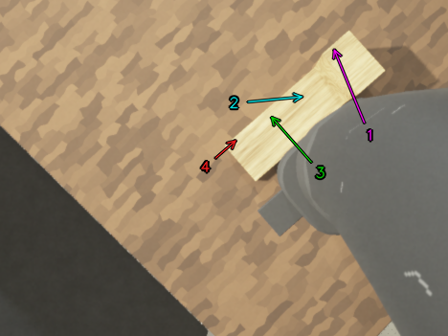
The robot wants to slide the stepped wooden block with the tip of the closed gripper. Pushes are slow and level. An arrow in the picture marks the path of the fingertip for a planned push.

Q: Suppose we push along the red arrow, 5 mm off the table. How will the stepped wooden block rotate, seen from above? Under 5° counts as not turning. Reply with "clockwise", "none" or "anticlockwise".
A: none
